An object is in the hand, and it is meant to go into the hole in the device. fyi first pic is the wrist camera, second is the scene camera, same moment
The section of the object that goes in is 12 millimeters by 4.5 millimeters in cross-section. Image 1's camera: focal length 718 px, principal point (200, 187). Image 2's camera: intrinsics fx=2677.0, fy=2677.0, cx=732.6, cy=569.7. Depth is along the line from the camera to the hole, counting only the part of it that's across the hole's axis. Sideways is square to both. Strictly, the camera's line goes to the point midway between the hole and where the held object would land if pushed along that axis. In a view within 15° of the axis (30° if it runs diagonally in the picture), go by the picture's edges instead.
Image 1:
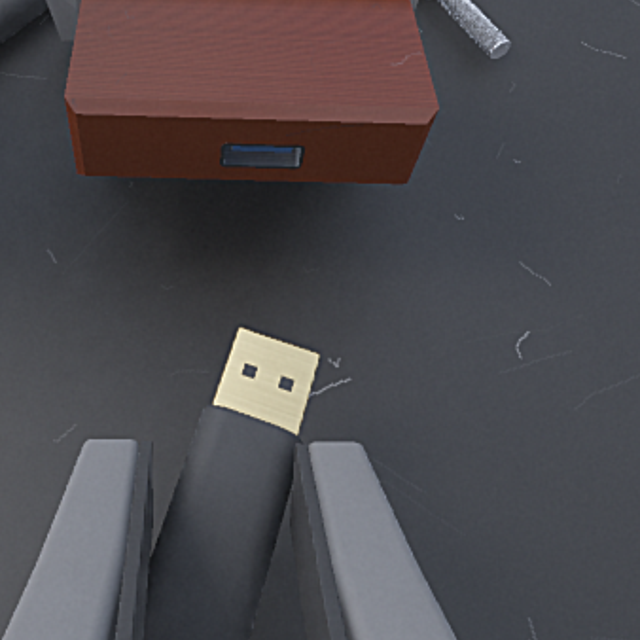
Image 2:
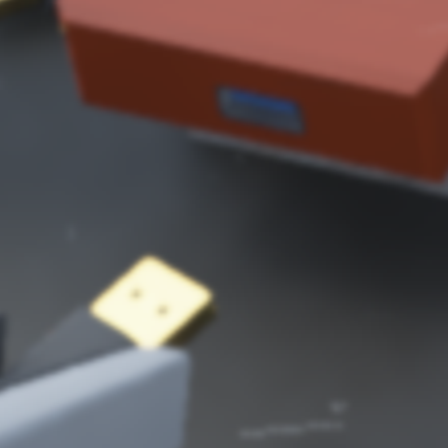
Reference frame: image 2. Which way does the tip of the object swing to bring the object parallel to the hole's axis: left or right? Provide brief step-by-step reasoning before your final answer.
Tip at (183, 286)
10 mm back along its center line: (131, 334)
If it were straight, that would be at (149, 335)
The difference has a component of 15.2 px left
At about 7.73 px/mm, that's 15.2 / 7.73 = 2.0 mm
Its tail end leans asin(2.0 / 10) = 12° that way, so its tip points right
So: Left
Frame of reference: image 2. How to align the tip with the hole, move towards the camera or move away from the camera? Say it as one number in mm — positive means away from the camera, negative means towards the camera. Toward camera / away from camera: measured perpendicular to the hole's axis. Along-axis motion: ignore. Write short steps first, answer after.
Image 2: tip at (183, 286), hole at (260, 109)
Image 1: tip at (278, 344), hole at (262, 156)
Let g be the gap along the axis, d the offset away from image 2's camera, and s the offset to the right in image 2
s ≈ 5.6 mm
In image 2 it looks 25.2 mm out along the axis: 0.75 g + 0.66 d - 0.01 s = 25.2
In image 1 it looks 0.9 mm across the axis (right is positive): -0.67 d + 0.74 s = 0.9
Solving: g = 29.4 mm, d = 4.8 mm
So: -4.8
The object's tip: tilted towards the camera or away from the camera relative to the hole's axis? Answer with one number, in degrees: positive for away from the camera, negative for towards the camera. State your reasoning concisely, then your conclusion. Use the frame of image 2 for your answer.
If it were straight, the object would be seen about 52° from end-on
It's seen about 70° from end-on
Its tail end leans 70 - 52 = 18° away from the camera, so its tip points towards the camera
So: -18
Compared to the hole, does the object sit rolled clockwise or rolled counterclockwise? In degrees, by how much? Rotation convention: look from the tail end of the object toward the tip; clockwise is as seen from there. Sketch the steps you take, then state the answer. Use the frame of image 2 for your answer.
Across its tip, its midline runs from (153, 268) to (215, 305)
Matched to the hole, that would run from (152, 267) to (215, 306)
So it's rolled about 1° counterclockwise
So: 1° counterclockwise
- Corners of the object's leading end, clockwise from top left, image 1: (239, 326), (320, 353), (316, 363), (238, 336)
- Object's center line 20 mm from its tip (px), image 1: (234, 484)
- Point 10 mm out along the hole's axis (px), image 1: (264, 206)
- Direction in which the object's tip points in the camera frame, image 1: [0.34, -0.81, 0.48]
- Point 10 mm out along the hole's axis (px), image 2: (228, 153)
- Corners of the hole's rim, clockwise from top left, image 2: (218, 87), (297, 105), (302, 131), (223, 114)
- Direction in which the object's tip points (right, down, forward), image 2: [0.62, -0.67, 0.41]
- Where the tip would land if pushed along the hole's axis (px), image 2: (279, 152)
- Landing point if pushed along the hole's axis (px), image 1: (268, 183)
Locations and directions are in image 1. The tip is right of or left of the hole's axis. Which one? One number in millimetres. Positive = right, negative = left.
0.8
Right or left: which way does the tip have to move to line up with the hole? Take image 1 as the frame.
Left
